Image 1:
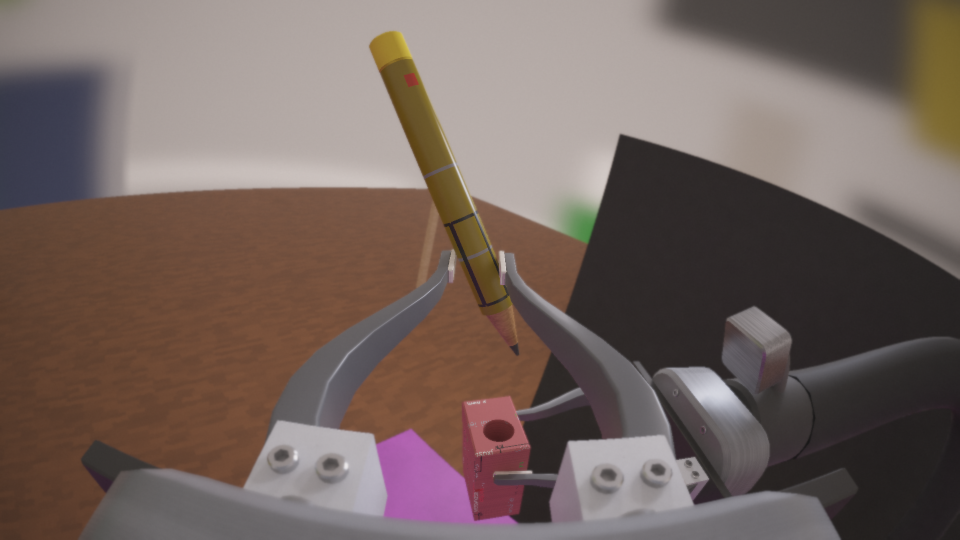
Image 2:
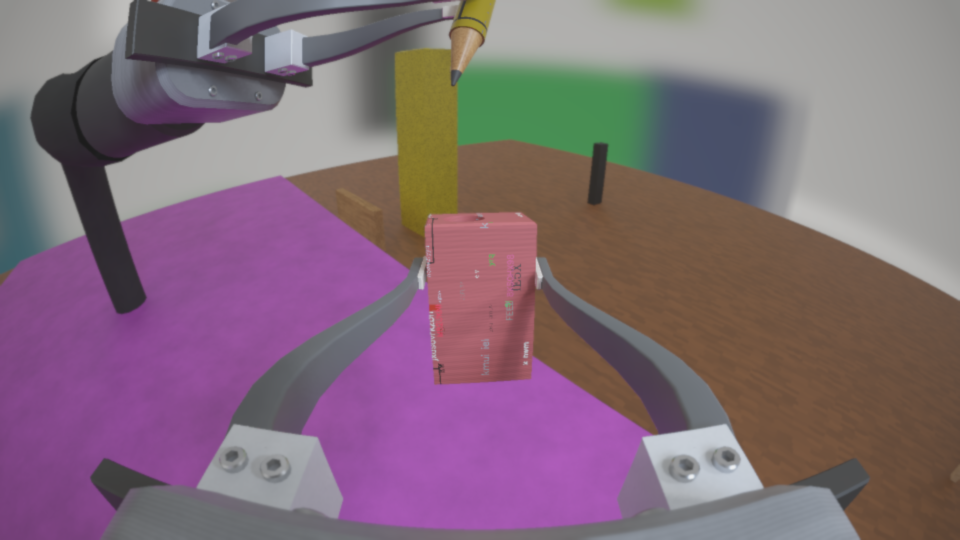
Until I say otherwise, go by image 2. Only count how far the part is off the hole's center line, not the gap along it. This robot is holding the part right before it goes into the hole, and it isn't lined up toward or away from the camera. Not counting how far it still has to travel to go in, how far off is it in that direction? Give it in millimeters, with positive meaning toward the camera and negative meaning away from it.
+4.9 mm
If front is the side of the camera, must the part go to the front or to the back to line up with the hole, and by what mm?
To the back, 4.9 mm.
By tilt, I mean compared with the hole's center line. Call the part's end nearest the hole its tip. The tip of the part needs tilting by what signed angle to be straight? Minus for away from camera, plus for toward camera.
-22.1°
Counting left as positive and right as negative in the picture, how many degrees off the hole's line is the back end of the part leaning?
-13.2°
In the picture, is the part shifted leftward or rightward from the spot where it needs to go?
It's shifted leftward.
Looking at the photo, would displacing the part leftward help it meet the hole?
No
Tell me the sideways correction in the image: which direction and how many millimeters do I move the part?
Right, 3.1 mm
